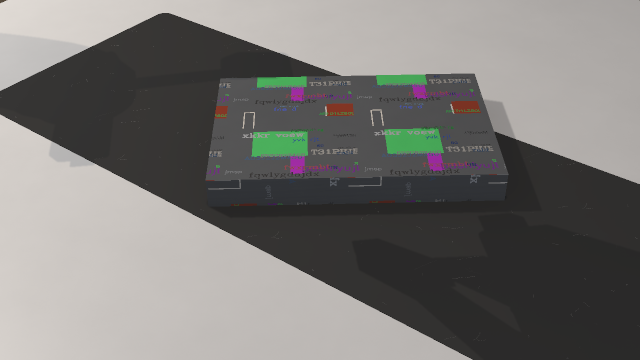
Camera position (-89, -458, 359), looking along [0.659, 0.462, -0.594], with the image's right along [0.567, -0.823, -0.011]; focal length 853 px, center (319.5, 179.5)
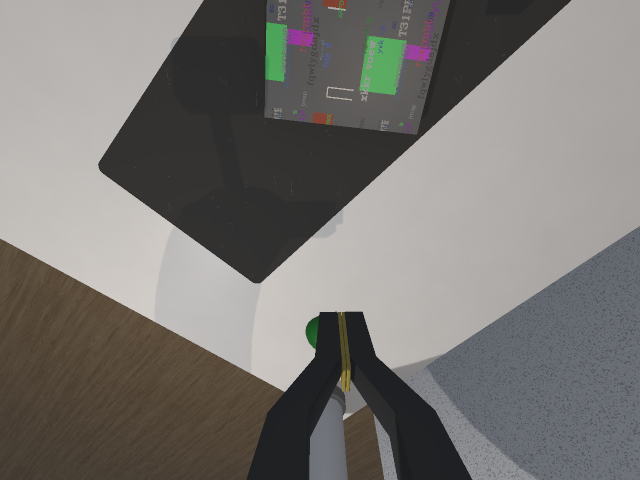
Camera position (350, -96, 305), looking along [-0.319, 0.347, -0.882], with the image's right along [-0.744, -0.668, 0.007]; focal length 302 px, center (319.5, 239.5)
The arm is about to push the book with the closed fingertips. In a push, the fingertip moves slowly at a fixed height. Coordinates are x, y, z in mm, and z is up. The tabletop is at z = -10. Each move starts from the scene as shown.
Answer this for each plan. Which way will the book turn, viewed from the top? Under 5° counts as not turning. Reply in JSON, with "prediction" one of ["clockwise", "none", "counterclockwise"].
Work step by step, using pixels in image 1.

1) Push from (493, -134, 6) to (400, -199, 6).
Center of mass: (351, 134)
Path: (397, 54) to (409, 124)
Looking along the push, its line passes 45 mm left of the center of mass.
Pushing on the left turns it clockwise.
Answer: {"prediction": "clockwise"}

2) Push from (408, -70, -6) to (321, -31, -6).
Center of mass: (351, 134)
Path: (280, 85) to (176, 117)
Looking along the push, its line passes 104 mm right of the center of mass.
Pushing on the right turns it counterclockwise.
Answer: {"prediction": "counterclockwise"}
